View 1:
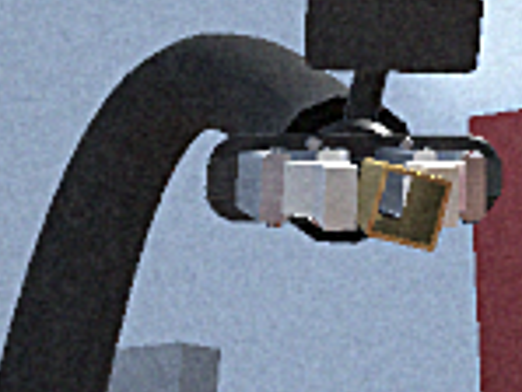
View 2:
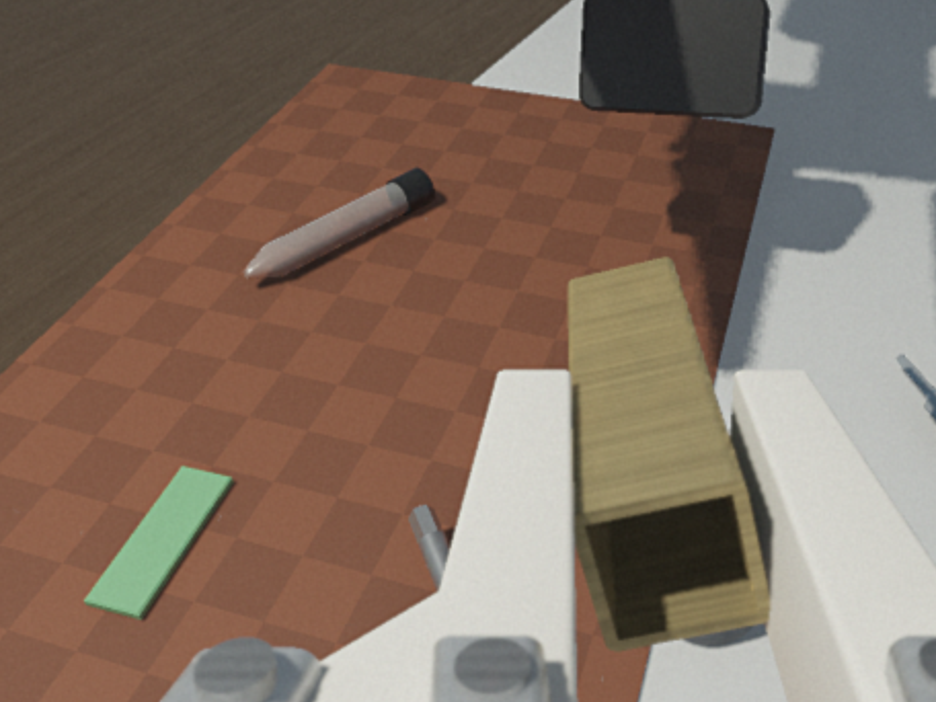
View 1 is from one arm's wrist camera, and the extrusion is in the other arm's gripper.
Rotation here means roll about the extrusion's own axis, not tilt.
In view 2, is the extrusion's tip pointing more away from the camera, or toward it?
away
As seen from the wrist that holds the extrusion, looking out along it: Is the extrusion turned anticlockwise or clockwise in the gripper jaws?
anticlockwise
